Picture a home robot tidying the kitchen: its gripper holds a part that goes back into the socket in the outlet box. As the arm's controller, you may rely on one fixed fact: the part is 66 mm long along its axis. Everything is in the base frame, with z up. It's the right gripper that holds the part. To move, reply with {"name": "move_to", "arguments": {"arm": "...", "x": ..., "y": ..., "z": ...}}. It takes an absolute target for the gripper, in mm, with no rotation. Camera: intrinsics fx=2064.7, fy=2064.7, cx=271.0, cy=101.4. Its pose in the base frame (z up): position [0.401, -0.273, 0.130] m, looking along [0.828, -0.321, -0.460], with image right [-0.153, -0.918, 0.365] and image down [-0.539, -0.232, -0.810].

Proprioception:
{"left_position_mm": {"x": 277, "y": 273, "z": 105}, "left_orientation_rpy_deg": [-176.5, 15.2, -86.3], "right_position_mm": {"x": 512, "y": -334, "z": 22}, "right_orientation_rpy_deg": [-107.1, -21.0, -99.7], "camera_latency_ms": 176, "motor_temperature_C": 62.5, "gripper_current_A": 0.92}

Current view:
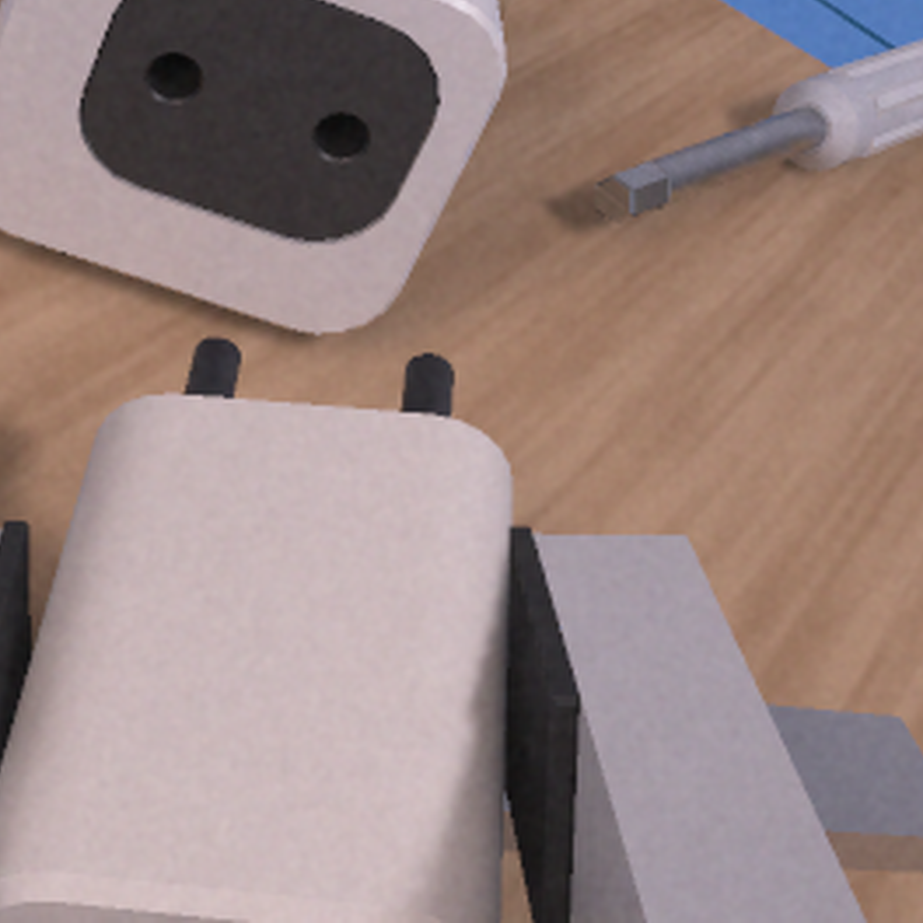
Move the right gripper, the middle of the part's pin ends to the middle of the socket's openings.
{"name": "move_to", "arguments": {"arm": "right", "x": 553, "y": -334, "z": 22}}
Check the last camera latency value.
176 ms
